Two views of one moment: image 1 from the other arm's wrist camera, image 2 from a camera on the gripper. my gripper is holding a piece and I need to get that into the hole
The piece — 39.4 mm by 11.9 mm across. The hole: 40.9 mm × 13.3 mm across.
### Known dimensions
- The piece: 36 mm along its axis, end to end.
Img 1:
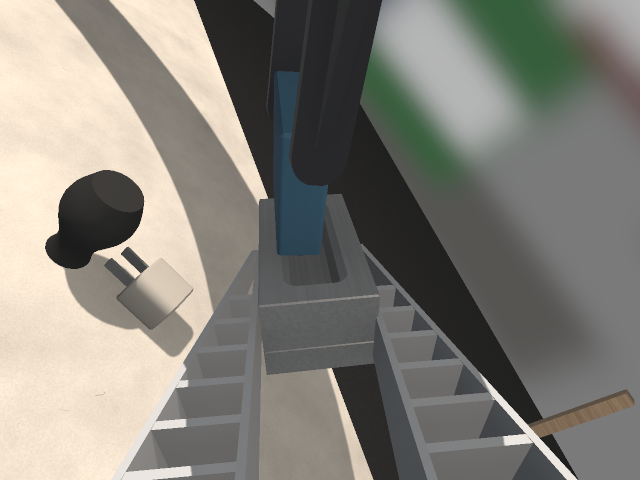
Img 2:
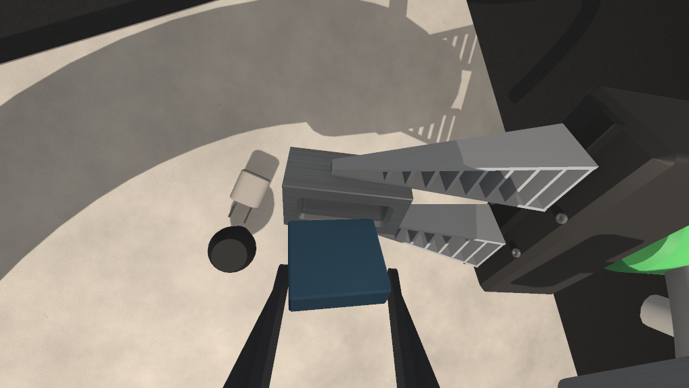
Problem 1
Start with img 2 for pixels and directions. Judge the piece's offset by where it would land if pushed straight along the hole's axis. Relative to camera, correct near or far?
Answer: Near

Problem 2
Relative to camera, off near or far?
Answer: Far

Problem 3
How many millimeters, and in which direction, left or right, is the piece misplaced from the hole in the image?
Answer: 6.1 mm, left

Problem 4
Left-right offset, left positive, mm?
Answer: 6.1 mm

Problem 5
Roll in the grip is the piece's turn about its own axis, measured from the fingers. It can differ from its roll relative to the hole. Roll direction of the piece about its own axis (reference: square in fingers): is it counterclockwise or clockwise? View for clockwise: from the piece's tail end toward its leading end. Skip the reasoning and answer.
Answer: Clockwise

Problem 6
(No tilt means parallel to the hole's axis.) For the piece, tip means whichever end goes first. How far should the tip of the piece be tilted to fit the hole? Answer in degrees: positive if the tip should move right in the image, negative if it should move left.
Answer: +9°

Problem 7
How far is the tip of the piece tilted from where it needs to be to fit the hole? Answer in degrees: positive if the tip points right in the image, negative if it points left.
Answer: -9°

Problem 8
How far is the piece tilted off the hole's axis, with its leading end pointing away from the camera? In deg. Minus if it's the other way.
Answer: 4
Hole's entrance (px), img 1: [308, 238]
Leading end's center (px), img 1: [294, 213]
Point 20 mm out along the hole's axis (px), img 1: [306, 177]
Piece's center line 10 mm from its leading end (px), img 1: [295, 185]
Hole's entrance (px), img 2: [344, 213]
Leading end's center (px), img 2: [330, 226]
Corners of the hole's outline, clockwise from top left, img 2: [301, 200], [390, 209], [383, 225], [300, 217]
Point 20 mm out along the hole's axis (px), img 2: [343, 251]
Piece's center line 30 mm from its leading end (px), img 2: [338, 287]
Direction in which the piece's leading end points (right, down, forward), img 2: [-0.14, -0.72, 0.68]
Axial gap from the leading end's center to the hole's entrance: 5.8 mm
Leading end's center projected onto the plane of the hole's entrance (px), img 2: [331, 216]
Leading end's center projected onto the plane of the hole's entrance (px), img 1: [294, 229]

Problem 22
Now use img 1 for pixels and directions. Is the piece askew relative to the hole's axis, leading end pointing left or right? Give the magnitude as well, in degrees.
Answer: Left, 5°
